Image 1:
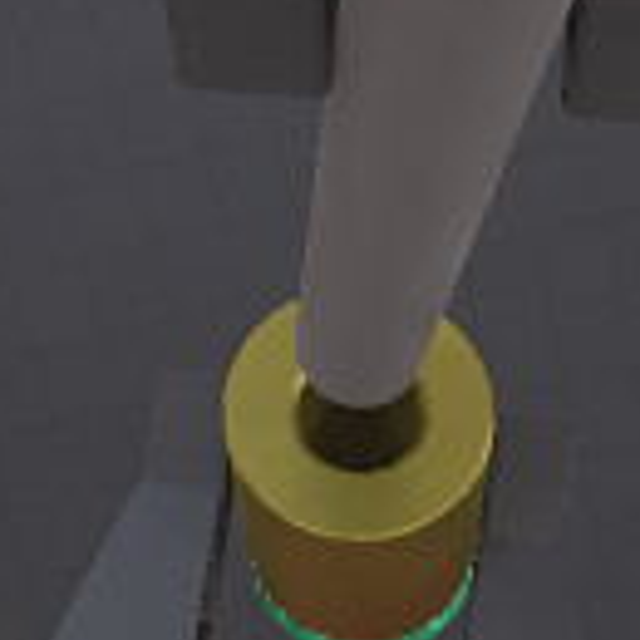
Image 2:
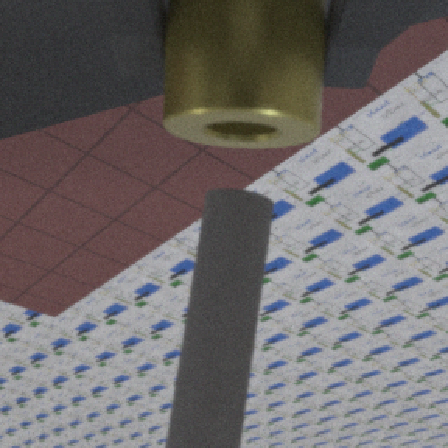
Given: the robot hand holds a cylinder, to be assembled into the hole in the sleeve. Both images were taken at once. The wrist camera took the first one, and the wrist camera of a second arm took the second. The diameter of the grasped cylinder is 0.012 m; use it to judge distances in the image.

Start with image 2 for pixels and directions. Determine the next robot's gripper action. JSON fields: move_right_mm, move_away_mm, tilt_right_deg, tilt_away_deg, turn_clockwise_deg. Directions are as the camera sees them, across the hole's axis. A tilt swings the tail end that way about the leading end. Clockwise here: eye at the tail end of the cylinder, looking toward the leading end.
{"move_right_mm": -0.1, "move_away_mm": -1.8, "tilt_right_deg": 6, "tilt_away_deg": 10, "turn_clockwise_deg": 0}

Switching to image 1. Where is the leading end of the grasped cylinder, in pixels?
(359, 342)

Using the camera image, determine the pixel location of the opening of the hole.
(359, 409)

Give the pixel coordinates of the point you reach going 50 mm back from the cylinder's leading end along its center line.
(410, 151)

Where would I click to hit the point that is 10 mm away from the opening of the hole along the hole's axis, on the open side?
(358, 367)

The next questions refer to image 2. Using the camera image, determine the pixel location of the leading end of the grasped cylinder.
(239, 199)

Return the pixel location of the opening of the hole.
(241, 132)

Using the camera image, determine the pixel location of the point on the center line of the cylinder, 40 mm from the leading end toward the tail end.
(204, 434)

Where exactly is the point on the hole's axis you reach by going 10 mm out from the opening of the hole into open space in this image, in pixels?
(239, 191)

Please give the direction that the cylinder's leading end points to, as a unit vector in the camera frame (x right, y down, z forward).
[0.14, -0.98, 0.16]

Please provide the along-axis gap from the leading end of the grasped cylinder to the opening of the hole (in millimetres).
11 mm

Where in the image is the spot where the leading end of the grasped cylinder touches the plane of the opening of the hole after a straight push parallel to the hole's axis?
(242, 134)

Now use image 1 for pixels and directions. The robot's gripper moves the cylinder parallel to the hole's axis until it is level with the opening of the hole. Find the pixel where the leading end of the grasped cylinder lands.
(360, 392)

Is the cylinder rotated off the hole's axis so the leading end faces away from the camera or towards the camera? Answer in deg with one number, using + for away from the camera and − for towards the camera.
10.7

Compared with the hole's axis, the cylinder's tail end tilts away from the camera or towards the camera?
Towards
